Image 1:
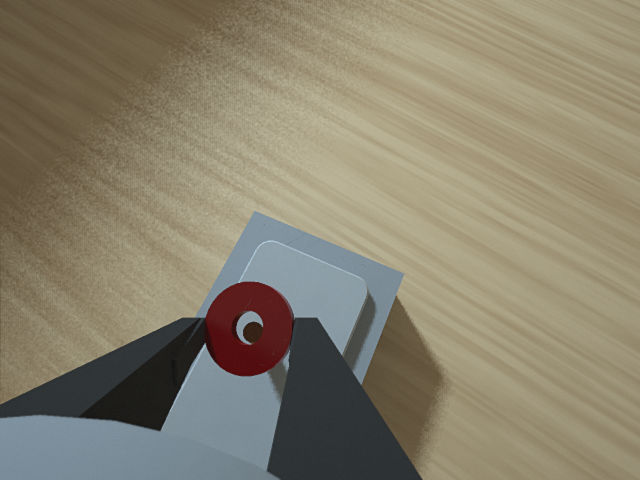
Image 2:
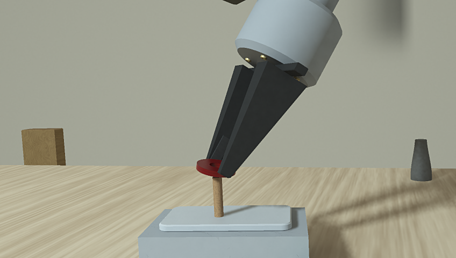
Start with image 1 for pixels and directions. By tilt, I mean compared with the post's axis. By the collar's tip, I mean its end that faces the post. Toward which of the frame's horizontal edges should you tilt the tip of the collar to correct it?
Toward the bottom edge

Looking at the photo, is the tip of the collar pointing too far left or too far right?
It's pointing too far right.

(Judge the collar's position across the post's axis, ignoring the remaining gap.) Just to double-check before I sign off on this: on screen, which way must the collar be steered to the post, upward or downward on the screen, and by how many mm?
Downward, 1 mm

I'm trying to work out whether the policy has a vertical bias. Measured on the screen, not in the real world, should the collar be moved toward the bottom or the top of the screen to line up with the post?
Bottom
